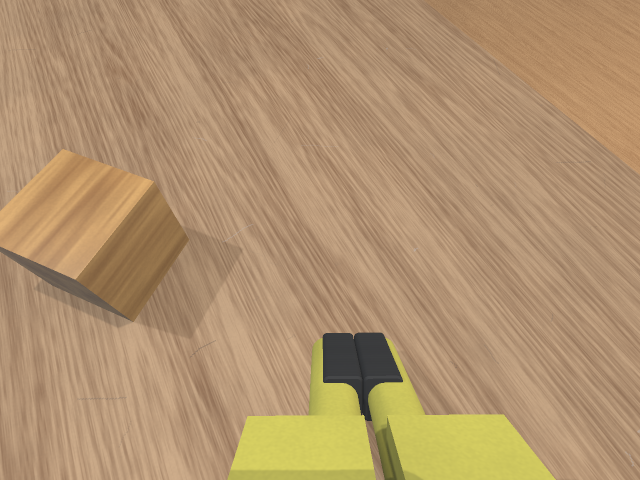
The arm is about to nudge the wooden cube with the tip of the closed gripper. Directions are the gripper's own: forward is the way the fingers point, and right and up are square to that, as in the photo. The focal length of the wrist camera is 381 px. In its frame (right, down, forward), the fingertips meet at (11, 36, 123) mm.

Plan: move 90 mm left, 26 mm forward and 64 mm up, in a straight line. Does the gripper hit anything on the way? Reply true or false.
true
